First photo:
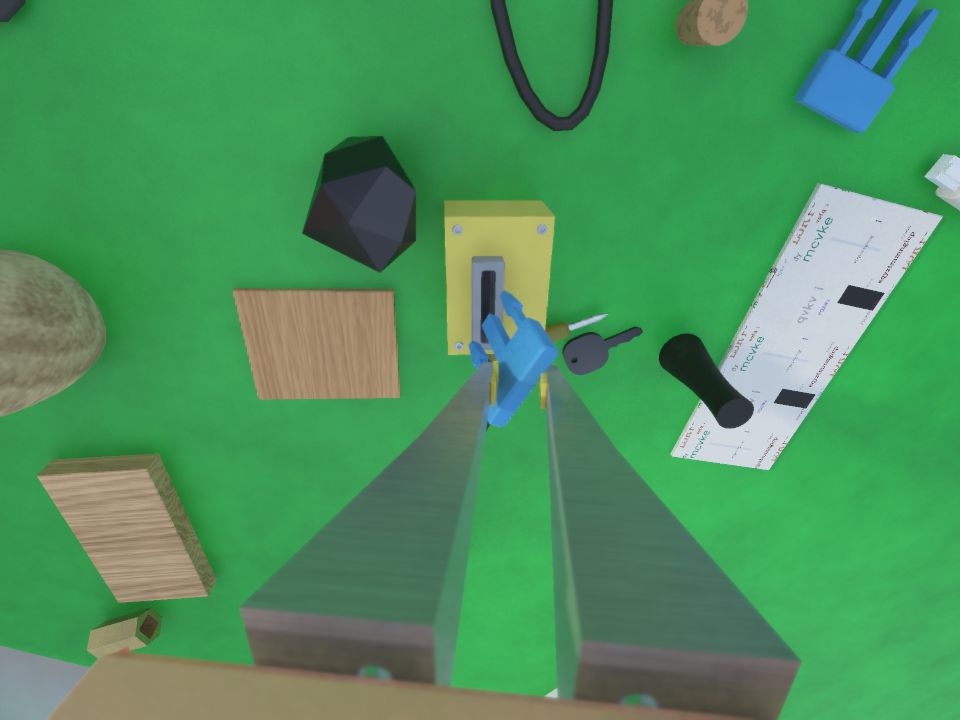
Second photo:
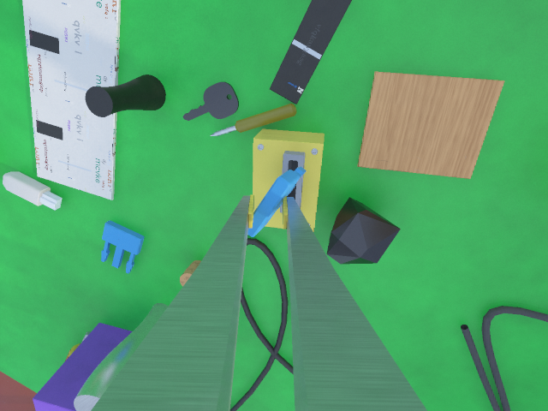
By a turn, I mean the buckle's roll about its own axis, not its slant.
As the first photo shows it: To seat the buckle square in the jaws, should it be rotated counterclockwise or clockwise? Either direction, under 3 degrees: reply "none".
counterclockwise
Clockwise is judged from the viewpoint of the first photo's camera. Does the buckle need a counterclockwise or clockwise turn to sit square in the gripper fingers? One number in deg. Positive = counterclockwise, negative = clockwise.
32
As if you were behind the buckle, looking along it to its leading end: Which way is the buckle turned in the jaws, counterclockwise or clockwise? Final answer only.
clockwise
